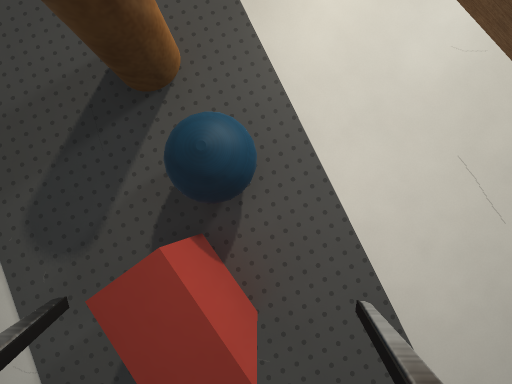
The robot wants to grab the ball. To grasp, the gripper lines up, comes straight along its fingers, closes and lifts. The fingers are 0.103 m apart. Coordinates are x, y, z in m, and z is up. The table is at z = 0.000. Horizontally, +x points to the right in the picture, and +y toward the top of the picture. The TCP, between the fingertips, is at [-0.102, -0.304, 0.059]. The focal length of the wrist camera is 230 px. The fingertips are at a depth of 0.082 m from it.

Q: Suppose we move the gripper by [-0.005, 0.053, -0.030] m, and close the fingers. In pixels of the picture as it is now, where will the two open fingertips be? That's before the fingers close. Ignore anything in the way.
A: [114, 171] and [315, 172]

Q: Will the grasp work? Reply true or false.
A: true
